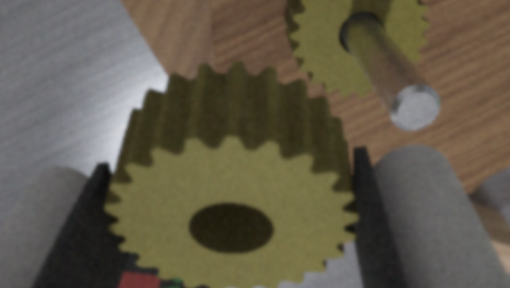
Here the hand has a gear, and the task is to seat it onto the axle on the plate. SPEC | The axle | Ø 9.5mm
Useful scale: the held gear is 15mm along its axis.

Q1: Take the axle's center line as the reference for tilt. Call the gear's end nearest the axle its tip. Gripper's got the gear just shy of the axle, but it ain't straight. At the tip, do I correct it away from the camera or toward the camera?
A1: Away
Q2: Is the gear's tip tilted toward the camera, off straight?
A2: Yes.
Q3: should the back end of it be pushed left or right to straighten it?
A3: right
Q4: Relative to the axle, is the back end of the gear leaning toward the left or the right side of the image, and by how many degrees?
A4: Toward the left side, 9.4 degrees
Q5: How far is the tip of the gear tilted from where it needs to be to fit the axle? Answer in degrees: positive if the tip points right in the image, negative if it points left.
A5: +9.4°
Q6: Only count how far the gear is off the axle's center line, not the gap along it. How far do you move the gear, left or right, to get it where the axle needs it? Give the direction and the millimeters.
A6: 30.8 mm right
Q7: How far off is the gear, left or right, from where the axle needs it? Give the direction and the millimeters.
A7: 30.8 mm left
